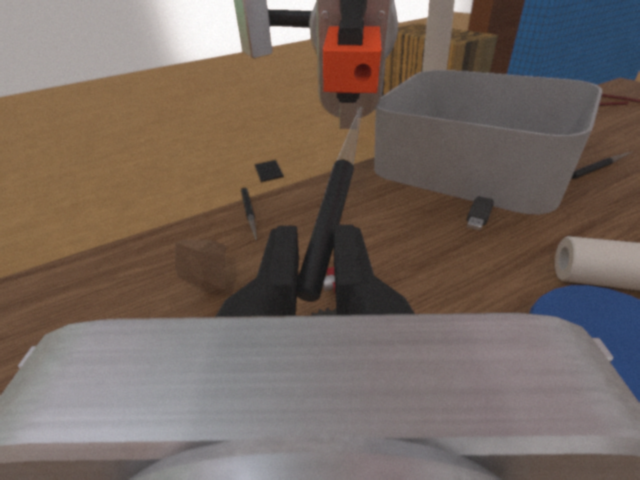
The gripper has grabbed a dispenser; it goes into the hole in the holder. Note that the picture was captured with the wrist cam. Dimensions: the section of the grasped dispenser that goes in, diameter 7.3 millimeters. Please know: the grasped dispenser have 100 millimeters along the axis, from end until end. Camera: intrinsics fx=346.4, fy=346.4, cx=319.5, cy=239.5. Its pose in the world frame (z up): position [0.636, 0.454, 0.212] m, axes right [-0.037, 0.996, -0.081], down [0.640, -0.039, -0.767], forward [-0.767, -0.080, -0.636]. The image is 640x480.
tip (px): (360,107)
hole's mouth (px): (362,72)
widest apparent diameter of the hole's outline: 19 px
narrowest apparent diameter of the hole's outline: 17 px
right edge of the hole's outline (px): (371,72)
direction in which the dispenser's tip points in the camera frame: [0.24, -0.81, 0.54]
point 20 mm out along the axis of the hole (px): (362,86)
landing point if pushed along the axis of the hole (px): (362,57)
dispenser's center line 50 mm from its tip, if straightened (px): (358,169)
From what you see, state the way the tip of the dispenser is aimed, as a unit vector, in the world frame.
[-0.94, 0.23, 0.26]
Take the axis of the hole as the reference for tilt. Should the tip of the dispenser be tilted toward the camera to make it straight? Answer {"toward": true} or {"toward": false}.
{"toward": false}
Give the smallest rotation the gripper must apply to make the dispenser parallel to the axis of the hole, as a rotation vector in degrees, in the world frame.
[0, -9, 9]
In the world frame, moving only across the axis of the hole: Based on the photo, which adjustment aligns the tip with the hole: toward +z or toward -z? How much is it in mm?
-z, 8.7 mm
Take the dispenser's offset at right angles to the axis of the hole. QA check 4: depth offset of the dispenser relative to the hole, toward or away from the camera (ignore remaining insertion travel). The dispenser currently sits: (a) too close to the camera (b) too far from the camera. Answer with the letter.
a
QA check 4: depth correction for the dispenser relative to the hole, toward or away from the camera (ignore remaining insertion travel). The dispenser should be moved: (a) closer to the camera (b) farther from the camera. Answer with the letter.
b
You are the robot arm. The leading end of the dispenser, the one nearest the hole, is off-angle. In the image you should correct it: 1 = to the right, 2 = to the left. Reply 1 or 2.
2
